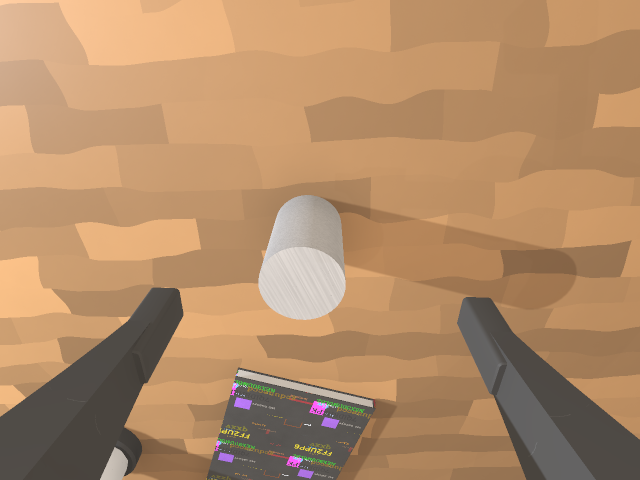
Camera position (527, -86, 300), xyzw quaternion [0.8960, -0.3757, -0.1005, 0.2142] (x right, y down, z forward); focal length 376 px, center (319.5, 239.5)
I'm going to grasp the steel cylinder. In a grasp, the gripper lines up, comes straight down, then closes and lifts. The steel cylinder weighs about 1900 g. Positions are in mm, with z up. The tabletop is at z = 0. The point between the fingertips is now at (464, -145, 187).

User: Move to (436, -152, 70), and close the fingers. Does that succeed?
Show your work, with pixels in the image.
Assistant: Open fingertips: (226, 227) and (378, 231)
Their height above the table: 70 mm
Way in: clear.
The fingers overlap it by 22 mm from their tips.
They meet a corner or a slope.
That's too steep for friction to hold.
Answer: No.

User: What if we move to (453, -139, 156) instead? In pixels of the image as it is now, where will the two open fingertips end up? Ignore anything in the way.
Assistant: (181, 266) and (410, 273)

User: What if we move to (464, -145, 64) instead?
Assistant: (246, 189) and (401, 194)

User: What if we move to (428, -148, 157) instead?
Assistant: (167, 311) and (382, 318)

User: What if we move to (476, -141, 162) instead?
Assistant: (212, 244) and (459, 251)

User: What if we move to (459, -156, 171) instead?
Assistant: (212, 300) and (455, 307)

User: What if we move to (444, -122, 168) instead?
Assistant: (126, 269) and (374, 276)

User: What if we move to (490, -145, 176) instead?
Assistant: (233, 243) and (509, 251)

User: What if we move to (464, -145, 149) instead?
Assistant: (210, 252) and (433, 258)
